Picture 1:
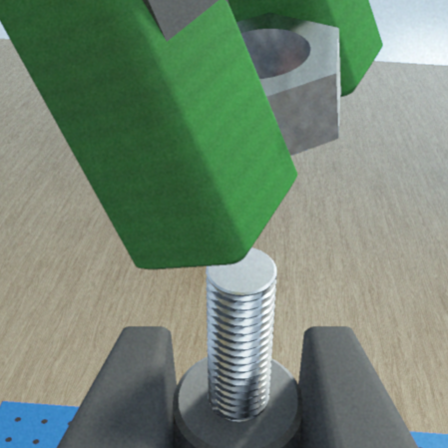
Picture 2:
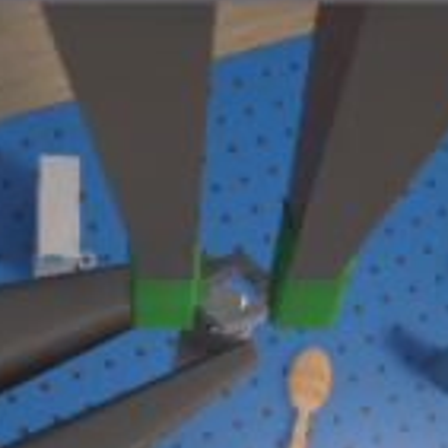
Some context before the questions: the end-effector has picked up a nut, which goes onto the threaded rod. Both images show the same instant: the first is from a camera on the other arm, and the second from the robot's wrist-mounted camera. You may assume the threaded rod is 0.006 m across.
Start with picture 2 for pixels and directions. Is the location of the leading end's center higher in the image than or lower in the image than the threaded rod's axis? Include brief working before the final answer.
Leading end at x=233, y=298, threaded rod at x=226, y=301
Gap along the axis ≈ 14.9 mm
Pushed straight on, it lands at x=224, y=313
Its miss has a component of 11.6 px toward the bottom of the picture
Scale that way ≈ 6.2 px/mm
Offset = 11.6 / 6.2 = 1.9 mm
=> lower
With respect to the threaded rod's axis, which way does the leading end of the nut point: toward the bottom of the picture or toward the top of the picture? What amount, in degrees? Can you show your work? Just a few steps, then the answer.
Leading end at x=233, y=298
10 mm back along its center line: x=231, y=277
If it were straight, that would be at x=240, y=285
The difference has a component of 7.6 px toward the top of the picture
At about 7.59 px/mm, that's 7.6 / 7.59 = 1.0 mm
Its tail end leans asin(1.0 / 10) = 6° that way, so its leading end points toward the bottom of the picture
=> down, 6 degrees
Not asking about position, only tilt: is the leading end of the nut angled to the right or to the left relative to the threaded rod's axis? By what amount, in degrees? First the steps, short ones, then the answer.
Leading end at x=233, y=298
10 mm back along its center line: x=231, y=277
If it were straight, that would be at x=240, y=285
The difference has a component of 8.5 px to the left
At about 7.67 px/mm, that's 8.5 / 7.67 = 1.1 mm
Its tail end leans asin(1.1 / 10) = 6° that way, so its leading end points to the right
=> right, 6 degrees
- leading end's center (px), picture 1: x=268, y=118
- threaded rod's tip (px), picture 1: x=241, y=268
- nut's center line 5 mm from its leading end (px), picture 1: x=261, y=54
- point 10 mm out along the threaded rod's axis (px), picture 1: x=243, y=168
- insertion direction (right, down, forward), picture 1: [-0.01, 0.80, 0.60]
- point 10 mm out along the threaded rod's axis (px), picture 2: x=232, y=290
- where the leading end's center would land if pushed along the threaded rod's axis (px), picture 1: x=261, y=277
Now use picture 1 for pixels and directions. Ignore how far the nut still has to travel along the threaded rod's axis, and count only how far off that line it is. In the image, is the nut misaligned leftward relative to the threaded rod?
No
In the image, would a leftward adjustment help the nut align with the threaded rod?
Yes
